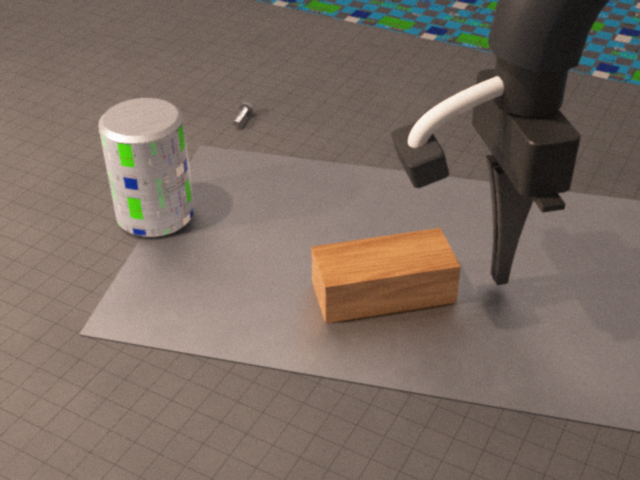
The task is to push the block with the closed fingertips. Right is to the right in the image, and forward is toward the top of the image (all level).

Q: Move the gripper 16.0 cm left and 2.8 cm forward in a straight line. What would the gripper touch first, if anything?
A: The block
